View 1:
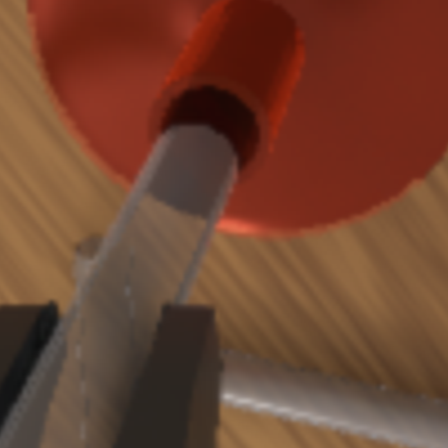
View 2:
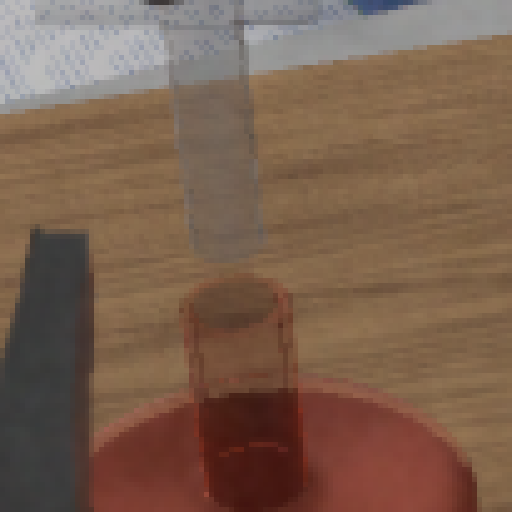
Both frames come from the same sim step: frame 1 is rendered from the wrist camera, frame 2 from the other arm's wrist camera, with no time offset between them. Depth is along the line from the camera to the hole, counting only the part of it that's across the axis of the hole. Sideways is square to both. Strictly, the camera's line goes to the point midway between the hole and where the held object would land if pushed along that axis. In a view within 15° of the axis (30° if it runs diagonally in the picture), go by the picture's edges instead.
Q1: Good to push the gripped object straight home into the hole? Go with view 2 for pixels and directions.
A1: Yes. It's lined up and straight, so guide it straight in.
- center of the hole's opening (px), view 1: [209, 132]
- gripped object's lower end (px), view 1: [194, 164]
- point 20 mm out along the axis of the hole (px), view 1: [177, 201]
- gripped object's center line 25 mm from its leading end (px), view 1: [149, 261]
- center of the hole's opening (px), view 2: [235, 304]
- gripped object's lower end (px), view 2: [228, 243]
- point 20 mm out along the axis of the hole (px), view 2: [220, 178]
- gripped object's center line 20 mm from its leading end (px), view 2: [212, 112]
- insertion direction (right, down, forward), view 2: [0.08, 0.86, 0.50]
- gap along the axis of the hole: 10 mm
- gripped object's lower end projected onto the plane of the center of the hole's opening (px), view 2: [235, 304]
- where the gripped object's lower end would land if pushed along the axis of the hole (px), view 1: [209, 132]
